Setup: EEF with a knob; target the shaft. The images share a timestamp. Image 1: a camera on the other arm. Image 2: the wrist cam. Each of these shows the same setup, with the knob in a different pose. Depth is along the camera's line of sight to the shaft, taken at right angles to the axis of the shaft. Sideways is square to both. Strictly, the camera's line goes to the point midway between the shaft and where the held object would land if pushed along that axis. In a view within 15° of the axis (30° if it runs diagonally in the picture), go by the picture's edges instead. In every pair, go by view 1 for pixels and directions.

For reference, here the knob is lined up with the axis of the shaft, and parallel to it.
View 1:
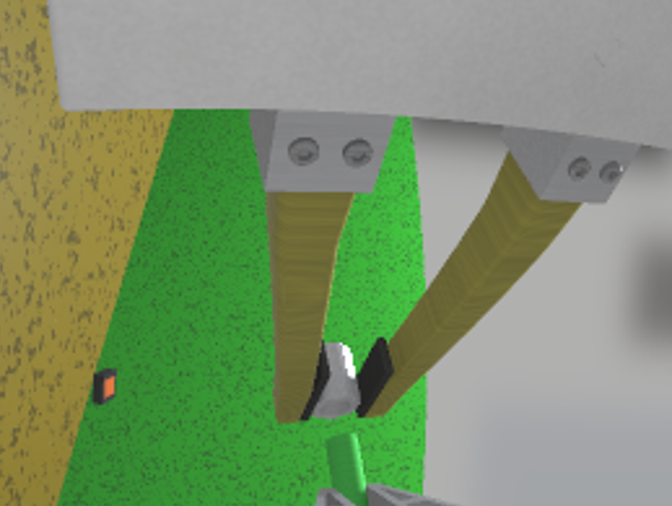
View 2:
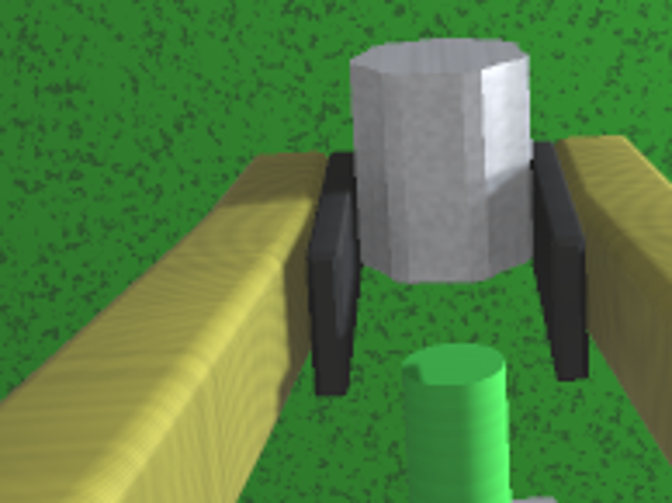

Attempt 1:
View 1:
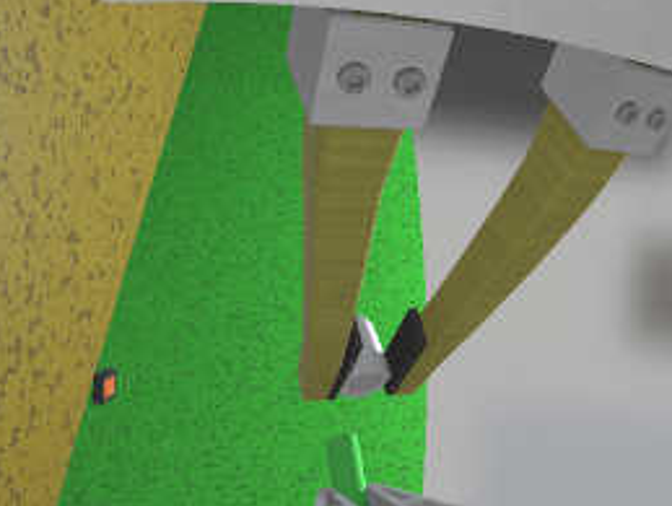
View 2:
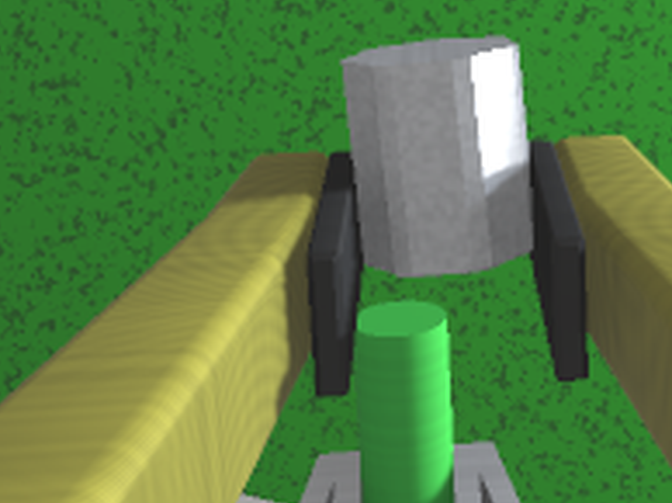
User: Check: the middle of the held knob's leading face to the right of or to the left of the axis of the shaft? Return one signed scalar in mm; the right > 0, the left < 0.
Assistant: 9.2
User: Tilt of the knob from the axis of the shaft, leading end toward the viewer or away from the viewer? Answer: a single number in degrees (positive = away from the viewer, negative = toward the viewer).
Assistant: -2.8
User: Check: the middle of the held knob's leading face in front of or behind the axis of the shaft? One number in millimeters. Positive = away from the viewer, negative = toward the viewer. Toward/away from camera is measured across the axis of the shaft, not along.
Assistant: -9.6

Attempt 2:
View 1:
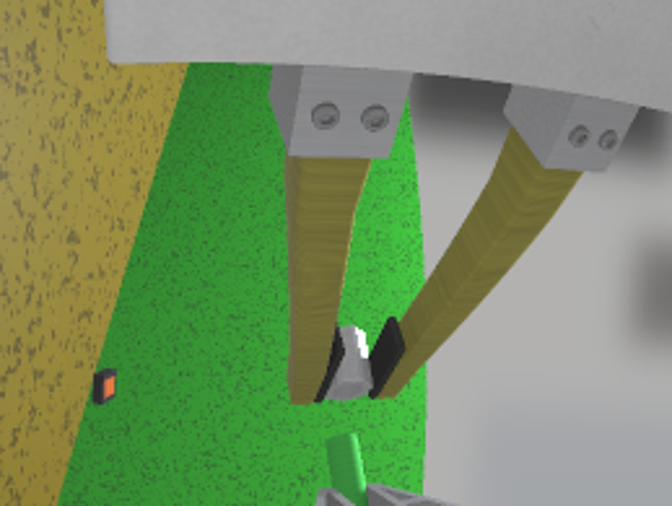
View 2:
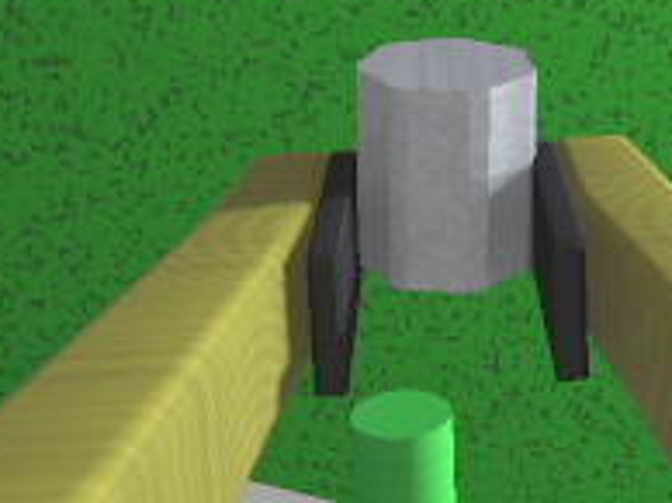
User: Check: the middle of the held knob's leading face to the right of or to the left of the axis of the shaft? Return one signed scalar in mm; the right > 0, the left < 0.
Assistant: 4.3
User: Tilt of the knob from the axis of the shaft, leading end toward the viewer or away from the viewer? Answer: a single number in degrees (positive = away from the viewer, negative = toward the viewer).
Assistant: 3.1

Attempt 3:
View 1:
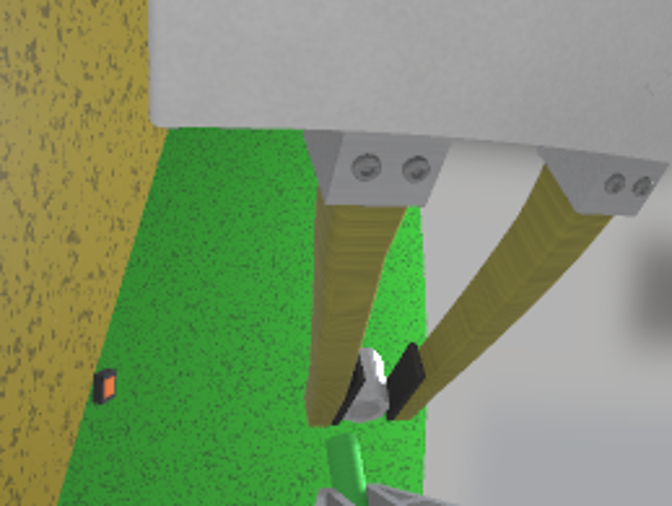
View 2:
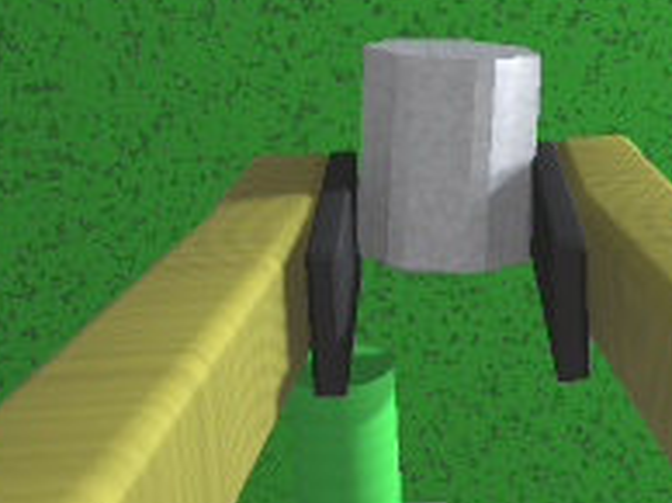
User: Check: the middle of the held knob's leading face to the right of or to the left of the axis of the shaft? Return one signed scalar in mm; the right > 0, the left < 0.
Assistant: 8.0
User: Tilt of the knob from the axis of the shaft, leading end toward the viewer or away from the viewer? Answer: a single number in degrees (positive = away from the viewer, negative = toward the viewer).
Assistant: -6.8
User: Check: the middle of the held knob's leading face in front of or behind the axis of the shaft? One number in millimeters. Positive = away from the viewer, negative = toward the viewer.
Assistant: 4.5

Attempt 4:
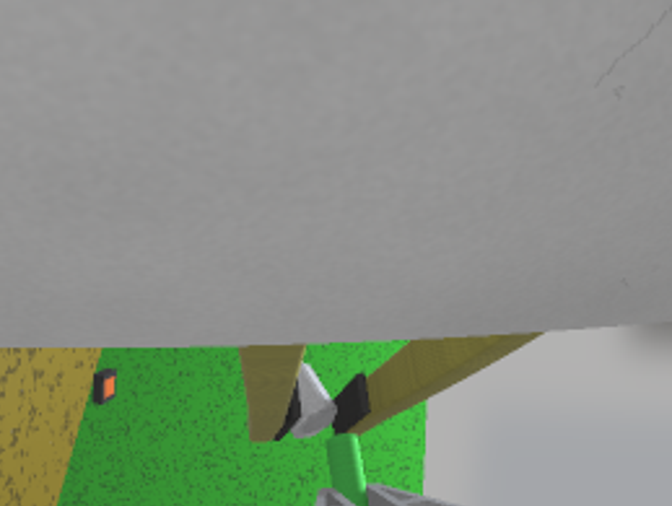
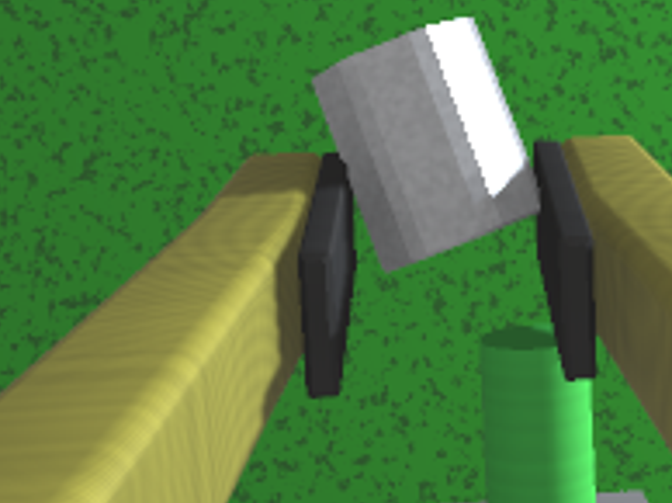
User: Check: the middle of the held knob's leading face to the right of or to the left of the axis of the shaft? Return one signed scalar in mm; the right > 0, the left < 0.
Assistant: -6.2
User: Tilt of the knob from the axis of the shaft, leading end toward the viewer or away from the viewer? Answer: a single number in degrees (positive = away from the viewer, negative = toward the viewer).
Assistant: -1.6
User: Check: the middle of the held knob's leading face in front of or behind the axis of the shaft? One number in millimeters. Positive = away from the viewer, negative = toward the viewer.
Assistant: 2.8

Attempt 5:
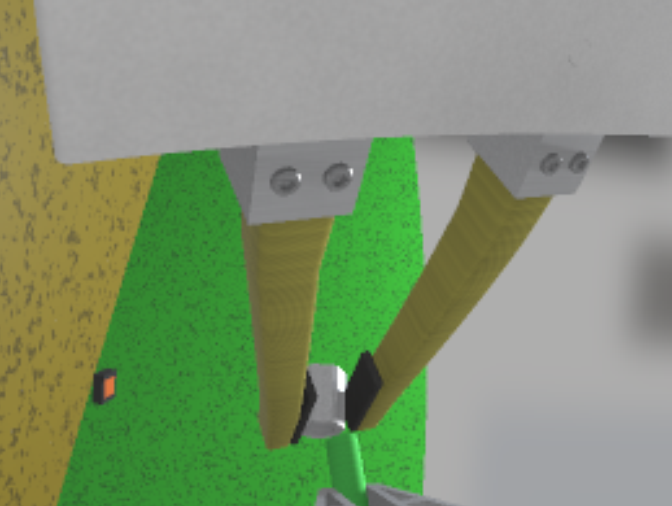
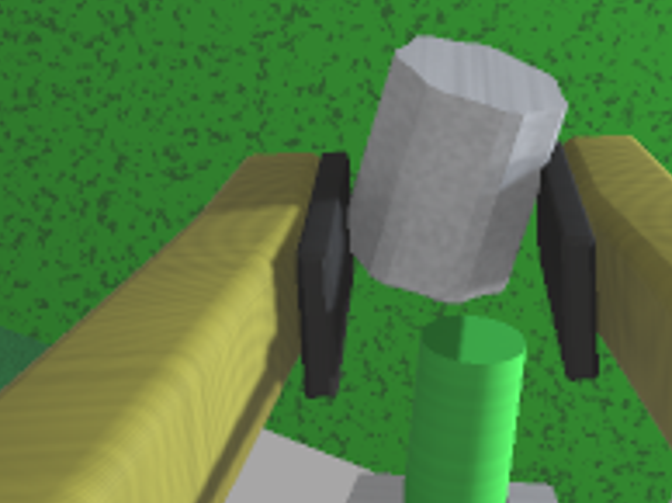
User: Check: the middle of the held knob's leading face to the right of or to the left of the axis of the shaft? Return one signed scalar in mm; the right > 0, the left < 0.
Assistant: -5.7
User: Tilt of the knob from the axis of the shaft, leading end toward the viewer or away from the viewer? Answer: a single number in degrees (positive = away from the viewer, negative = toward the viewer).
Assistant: 0.8
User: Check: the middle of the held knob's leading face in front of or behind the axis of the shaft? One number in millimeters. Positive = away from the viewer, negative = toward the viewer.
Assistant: 2.4
